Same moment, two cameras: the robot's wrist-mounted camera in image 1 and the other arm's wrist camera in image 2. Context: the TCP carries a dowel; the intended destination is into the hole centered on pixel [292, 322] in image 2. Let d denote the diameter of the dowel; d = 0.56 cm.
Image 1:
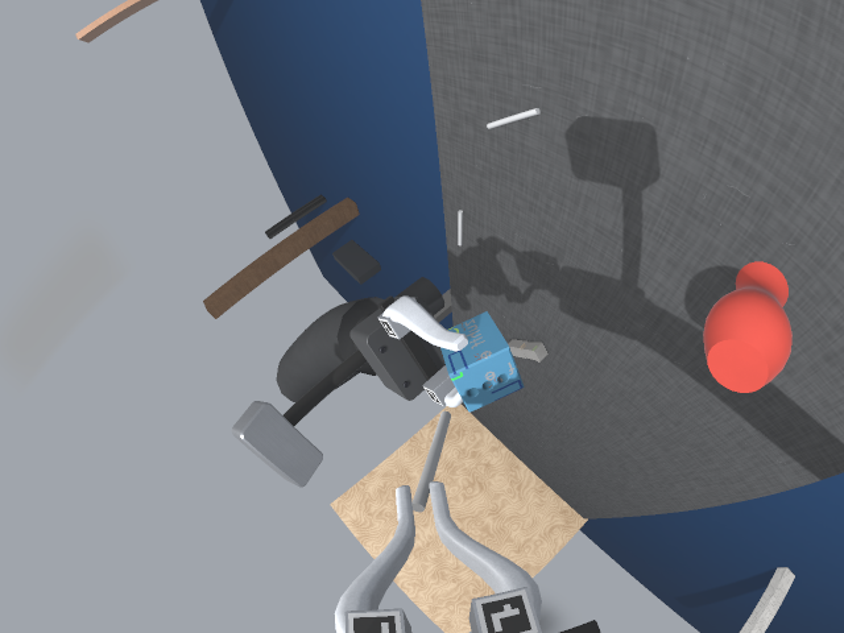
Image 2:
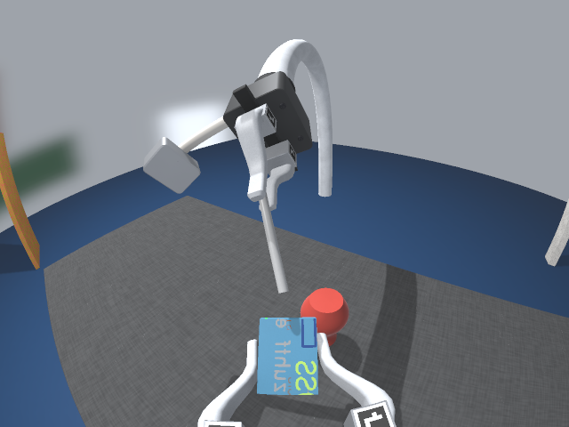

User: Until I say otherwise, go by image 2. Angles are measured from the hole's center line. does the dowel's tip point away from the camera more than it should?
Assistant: yes
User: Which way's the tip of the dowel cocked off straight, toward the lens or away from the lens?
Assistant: Away
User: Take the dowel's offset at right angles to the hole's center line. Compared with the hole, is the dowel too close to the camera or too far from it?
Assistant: Too close
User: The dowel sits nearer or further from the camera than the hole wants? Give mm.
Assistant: Nearer, 25.9 mm.
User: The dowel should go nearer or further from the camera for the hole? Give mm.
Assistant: Further, 25.9 mm.
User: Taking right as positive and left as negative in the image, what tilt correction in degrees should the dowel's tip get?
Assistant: -13°
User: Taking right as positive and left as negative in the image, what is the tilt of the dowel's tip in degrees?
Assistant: 13°
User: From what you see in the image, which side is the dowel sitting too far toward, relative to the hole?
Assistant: The left
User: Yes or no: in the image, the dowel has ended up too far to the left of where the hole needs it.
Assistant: Yes
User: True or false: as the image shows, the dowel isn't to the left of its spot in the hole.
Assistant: False
